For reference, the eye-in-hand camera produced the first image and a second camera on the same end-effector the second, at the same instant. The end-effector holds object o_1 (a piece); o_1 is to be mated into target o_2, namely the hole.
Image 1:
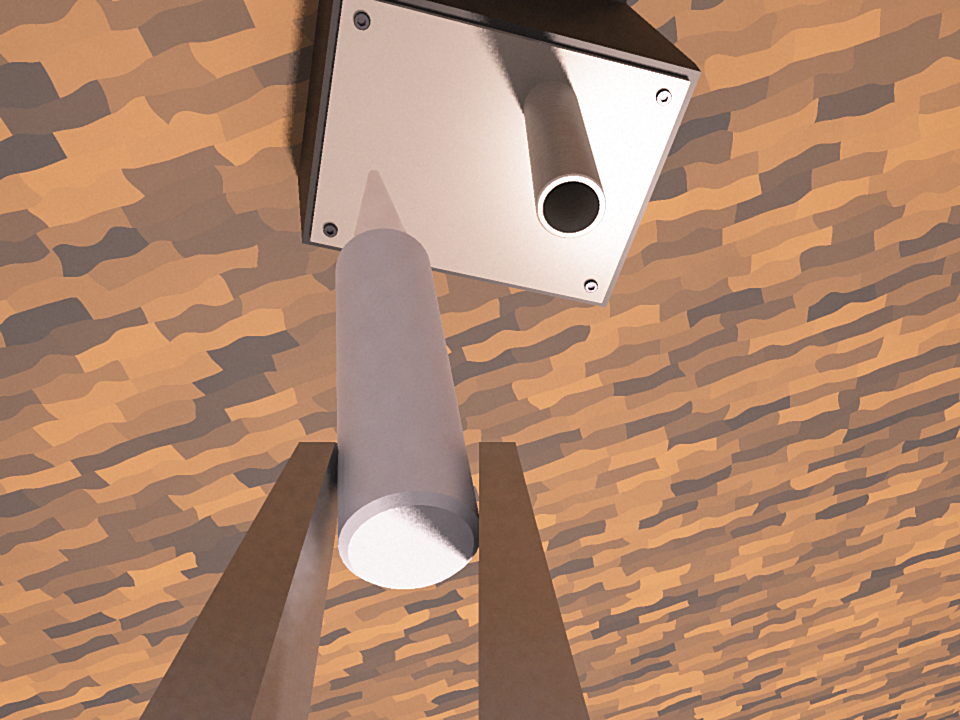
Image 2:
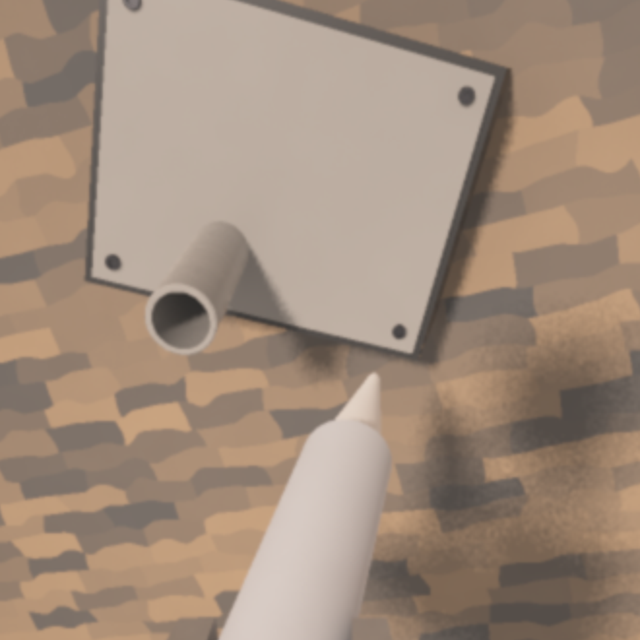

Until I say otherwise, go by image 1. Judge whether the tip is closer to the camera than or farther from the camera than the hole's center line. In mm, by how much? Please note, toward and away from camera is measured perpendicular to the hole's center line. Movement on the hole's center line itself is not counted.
9.7 mm closer
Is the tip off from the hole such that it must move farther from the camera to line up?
yes
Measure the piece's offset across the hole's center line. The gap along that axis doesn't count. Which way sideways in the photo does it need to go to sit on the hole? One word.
right
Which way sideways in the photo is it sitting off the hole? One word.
left
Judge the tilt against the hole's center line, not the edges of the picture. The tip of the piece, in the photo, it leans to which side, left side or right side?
left
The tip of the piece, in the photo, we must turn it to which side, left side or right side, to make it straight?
right
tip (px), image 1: (373, 175)
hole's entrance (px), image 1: (571, 207)
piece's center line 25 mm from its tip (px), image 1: (379, 235)
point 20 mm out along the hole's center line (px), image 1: (580, 254)
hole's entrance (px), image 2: (180, 321)
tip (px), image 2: (374, 378)
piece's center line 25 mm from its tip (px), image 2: (357, 430)
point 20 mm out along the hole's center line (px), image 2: (161, 355)
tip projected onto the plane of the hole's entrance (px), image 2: (373, 367)
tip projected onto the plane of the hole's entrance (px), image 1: (377, 162)
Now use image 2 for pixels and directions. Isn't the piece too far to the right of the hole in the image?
Yes
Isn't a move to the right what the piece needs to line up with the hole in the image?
No
